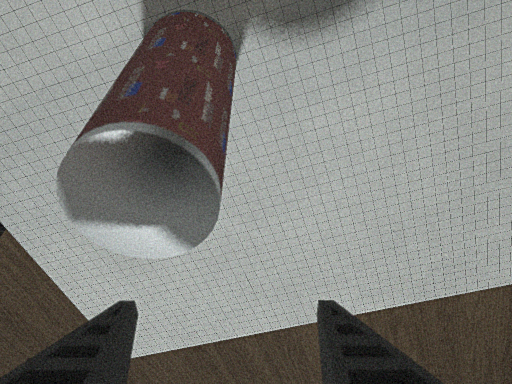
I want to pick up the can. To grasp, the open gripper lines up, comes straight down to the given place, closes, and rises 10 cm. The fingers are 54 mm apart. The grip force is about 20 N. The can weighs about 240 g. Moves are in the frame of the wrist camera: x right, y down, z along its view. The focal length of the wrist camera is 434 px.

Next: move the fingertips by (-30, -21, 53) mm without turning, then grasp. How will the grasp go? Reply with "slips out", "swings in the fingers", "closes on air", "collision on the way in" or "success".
slips out

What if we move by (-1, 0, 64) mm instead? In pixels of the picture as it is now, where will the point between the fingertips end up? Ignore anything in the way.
(233, 269)

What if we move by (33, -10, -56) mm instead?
(398, 334)

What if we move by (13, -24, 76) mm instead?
(264, 214)

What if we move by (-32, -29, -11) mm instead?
(106, 212)

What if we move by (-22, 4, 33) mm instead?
(173, 294)
